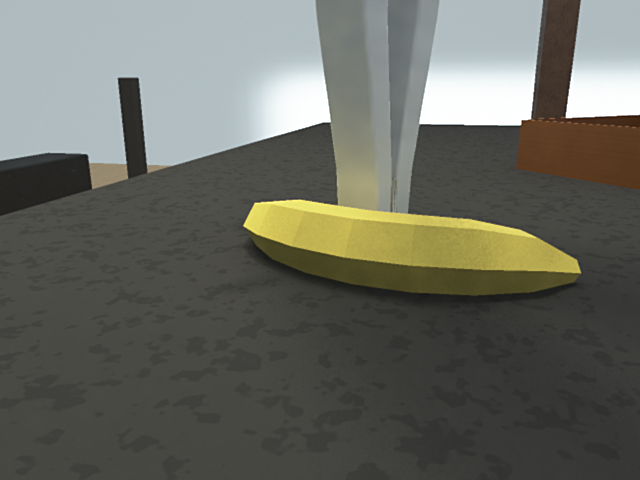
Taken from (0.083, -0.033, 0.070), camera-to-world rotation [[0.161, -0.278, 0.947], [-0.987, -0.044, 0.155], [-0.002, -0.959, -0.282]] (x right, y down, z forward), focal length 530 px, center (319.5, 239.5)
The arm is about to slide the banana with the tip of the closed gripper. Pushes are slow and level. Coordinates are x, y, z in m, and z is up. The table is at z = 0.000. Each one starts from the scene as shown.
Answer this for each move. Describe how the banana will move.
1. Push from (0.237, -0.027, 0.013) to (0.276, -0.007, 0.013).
It slides, and turns clockwise by about 20° (seen from above).
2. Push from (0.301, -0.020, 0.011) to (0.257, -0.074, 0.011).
It slides, and turns clockwise by about 25° (seen from above).
